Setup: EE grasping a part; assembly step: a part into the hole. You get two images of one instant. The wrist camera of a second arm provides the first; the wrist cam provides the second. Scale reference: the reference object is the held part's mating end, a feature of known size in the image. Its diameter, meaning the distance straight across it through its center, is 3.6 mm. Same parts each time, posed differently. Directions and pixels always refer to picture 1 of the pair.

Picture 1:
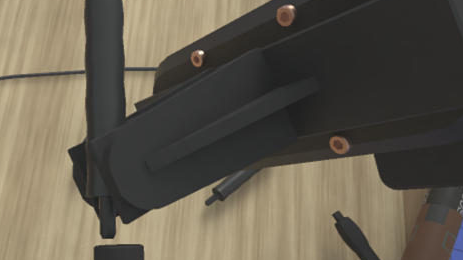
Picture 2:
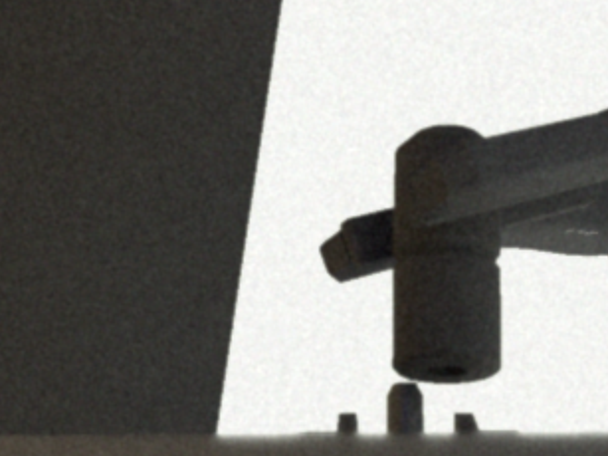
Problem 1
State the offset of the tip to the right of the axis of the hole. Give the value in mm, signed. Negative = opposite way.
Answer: -2.2
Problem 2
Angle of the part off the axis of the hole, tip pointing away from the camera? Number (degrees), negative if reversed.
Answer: 1
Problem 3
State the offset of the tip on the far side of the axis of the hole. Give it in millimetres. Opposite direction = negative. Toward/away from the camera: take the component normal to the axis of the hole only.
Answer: 3.3
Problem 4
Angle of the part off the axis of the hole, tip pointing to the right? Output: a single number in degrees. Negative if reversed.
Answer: -1
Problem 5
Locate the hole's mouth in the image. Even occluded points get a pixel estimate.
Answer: (118, 245)
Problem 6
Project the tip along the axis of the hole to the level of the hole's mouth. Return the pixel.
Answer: (108, 244)

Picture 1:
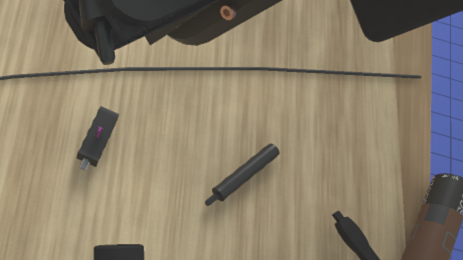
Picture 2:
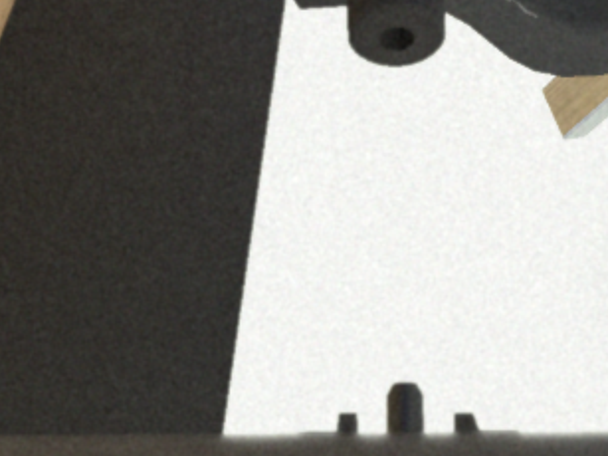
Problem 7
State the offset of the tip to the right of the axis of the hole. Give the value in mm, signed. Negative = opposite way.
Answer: -1.0
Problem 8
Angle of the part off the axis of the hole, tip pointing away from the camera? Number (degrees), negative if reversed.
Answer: 3
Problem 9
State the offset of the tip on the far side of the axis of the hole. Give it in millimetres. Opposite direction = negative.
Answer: -0.4
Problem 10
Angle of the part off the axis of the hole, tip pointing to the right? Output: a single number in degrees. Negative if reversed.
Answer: 8
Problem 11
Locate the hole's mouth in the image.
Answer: (118, 245)
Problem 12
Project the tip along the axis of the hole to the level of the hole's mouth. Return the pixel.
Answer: (113, 245)

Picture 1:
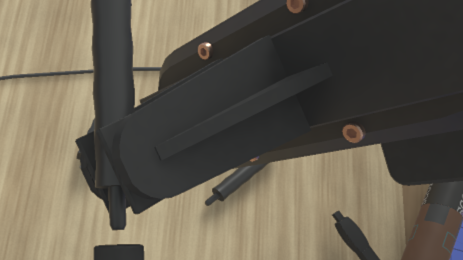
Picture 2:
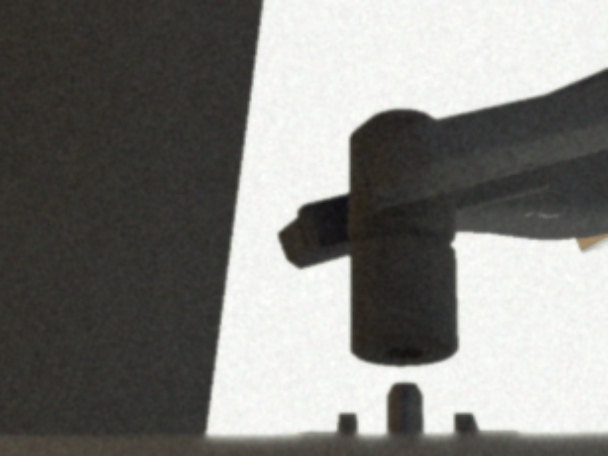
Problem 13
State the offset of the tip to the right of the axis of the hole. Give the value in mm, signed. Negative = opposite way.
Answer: 0.0
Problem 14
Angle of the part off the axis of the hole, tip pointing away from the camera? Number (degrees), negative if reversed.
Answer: 0
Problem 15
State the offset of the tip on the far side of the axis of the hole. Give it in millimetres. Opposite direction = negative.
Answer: 0.0
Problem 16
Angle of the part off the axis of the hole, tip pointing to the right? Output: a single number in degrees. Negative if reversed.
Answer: 0
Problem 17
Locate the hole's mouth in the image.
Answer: (118, 245)
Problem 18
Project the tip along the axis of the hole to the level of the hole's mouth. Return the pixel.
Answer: (118, 245)

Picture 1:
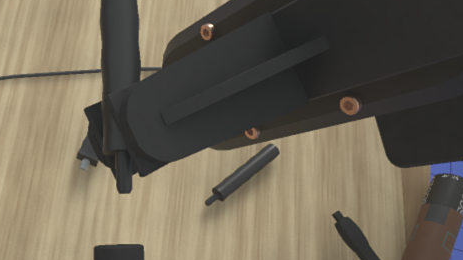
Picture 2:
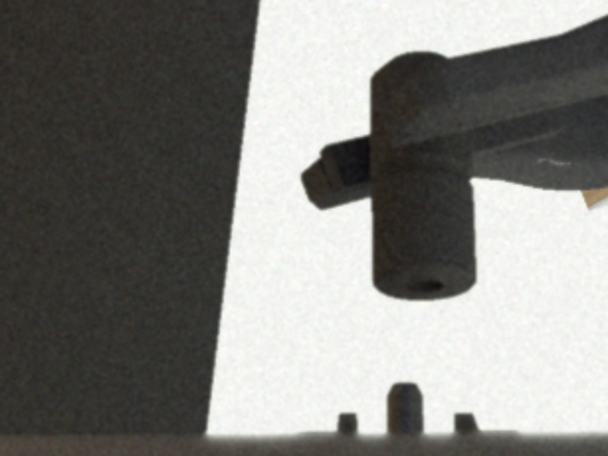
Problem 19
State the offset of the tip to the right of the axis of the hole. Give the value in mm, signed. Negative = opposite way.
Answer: 1.6
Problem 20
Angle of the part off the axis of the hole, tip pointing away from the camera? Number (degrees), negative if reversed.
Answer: 0
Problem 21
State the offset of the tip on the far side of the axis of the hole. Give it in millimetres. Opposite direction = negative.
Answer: 3.5
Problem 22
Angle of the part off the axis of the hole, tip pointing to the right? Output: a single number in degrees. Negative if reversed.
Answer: 0
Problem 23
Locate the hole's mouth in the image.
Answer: (118, 245)
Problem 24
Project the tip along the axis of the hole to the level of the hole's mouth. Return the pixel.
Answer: (126, 244)

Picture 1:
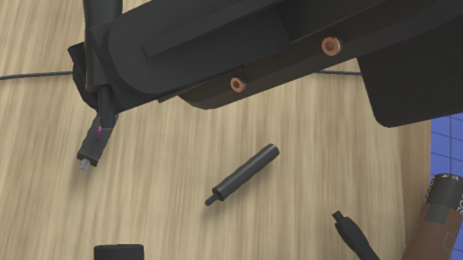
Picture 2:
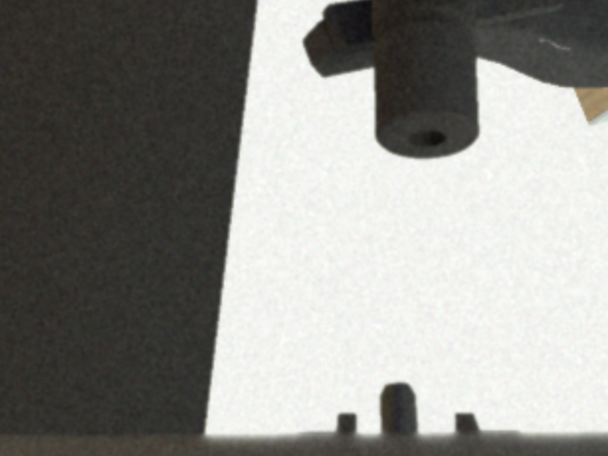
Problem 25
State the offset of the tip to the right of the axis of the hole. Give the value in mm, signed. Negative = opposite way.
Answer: -1.6
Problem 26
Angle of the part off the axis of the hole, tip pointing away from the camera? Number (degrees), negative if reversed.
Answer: 2
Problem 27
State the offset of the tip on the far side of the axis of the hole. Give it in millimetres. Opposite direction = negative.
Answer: 3.2
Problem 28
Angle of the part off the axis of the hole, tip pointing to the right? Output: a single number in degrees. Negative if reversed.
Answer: 1
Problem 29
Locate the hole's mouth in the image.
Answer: (118, 245)
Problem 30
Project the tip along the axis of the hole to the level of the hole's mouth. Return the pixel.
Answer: (111, 244)
